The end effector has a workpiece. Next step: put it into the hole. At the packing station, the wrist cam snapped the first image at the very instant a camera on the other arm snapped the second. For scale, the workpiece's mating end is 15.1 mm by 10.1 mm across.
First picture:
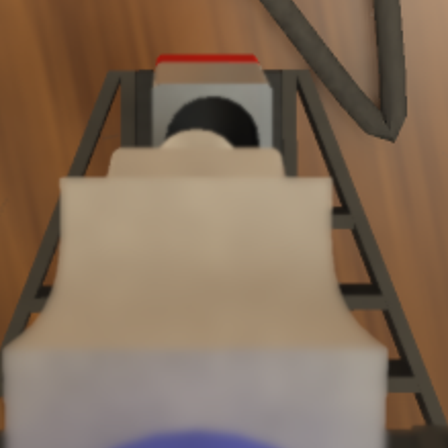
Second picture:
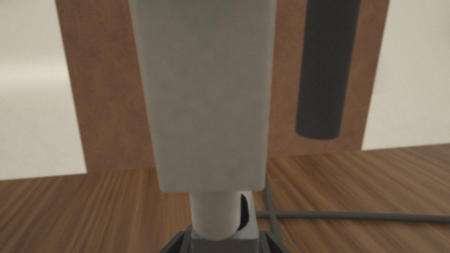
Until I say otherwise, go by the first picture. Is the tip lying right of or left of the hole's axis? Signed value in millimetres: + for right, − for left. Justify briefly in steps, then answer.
Tip at (196, 190), hole at (212, 164)
Gap along the axis ≈ 1.0 mm
Pushed straight in, it lands at (196, 188)
Its miss has a component of 15.9 px left
Scale that way ≈ 8.7 px/mm
Offset = 15.9 / 8.7 = 1.8 mm
So: -1.8

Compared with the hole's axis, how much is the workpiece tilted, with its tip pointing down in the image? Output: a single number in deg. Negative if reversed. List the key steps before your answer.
Tip at (196, 190)
30 mm back along its center line: (195, 319)
If it were straight, that would be at (202, 282)
The difference has a component of 37.8 px down in the image
At about 11.13 px/mm, that's 37.8 / 11.13 = 3.4 mm
Its back end leans asin(3.4 / 30) = 7° that way, so its tip points up in the image
So: -7

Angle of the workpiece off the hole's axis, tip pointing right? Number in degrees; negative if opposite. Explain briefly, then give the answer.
Tip at (196, 190)
30 mm back along its center line: (195, 319)
If it were straight, that would be at (202, 282)
The difference has a component of 6.2 px left
At about 11.41 px/mm, that's 6.2 / 11.41 = 0.5 mm
Its back end leans asin(0.5 / 30) = 1° that way, so its tip points right
So: +1

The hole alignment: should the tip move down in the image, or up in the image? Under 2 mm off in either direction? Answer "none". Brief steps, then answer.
Tip at (196, 190), hole at (212, 164)
Gap along the axis ≈ 1.0 mm
Pushed straight in, it lands at (196, 188)
Its miss has a component of 24.2 px down in the image
Scale that way ≈ 8.56 px/mm
Offset = 24.2 / 8.56 = 2.8 mm
So: Up

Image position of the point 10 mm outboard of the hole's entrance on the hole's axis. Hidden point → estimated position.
(215, 187)

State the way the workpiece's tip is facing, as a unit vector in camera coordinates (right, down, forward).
[-0.01, -0.19, 0.98]

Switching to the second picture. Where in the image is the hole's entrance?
(224, 208)

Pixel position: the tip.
(216, 213)

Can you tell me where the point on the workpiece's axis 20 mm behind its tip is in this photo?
(213, 132)

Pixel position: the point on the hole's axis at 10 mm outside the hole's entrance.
(224, 170)

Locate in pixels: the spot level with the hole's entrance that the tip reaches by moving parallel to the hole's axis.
(216, 216)
